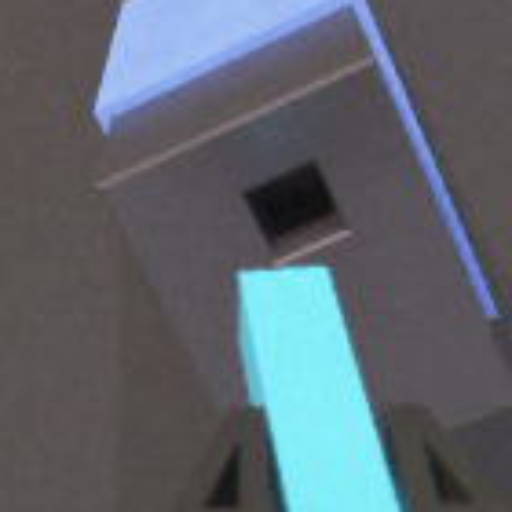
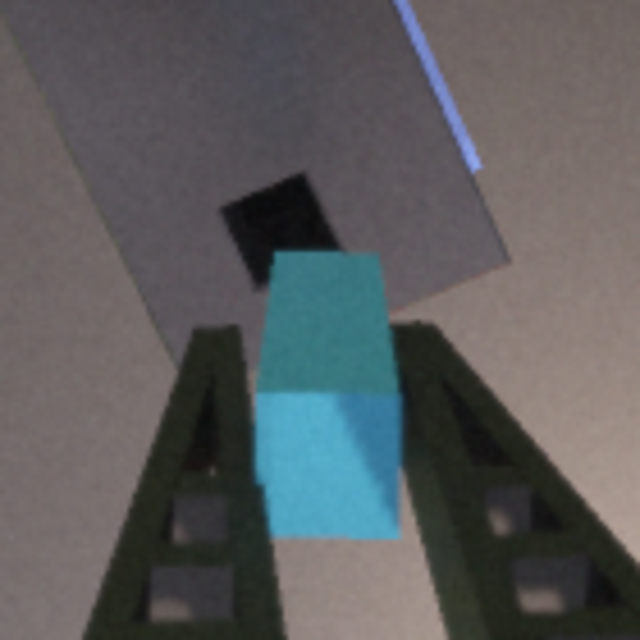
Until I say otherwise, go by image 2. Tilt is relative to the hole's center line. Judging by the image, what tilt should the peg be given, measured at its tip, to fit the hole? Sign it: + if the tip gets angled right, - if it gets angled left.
-3°
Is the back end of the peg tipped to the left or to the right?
left
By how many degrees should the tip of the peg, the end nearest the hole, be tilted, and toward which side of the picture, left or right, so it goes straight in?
3° to the left
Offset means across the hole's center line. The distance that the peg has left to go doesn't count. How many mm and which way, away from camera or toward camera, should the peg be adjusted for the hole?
2.0 mm away from the camera.
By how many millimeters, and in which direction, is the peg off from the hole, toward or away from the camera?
2.0 mm toward the camera
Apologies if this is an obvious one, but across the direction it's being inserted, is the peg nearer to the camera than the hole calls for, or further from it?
nearer
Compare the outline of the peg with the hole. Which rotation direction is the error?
Clockwise
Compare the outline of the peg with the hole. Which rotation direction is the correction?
Counterclockwise
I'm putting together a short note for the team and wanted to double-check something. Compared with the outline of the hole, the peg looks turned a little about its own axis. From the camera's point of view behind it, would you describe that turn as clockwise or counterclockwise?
Clockwise
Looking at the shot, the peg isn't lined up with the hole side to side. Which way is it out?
Right
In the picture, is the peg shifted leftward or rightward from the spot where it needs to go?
It's shifted rightward.
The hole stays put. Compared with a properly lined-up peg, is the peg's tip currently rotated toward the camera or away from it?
The tip is rotated 13° away from the camera.
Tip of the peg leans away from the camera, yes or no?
Yes
